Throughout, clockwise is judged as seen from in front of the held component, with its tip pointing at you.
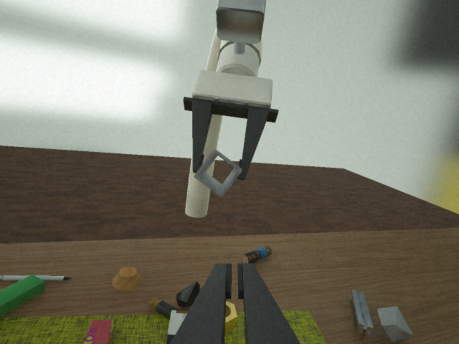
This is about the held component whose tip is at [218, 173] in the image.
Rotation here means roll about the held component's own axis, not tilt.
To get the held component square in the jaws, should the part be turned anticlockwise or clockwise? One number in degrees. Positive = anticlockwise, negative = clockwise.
29
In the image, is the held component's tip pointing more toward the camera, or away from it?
toward
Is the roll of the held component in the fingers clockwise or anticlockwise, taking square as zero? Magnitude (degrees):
clockwise, 29 degrees
